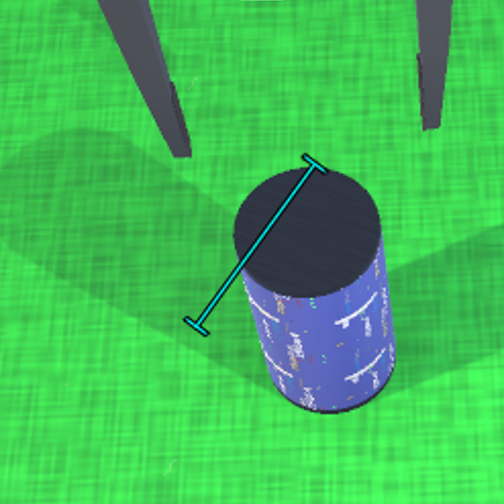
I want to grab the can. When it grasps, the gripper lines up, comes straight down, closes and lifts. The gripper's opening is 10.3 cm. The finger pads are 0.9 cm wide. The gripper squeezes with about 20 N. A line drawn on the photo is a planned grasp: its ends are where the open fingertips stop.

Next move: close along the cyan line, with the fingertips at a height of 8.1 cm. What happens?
It slips out as the fingers close.
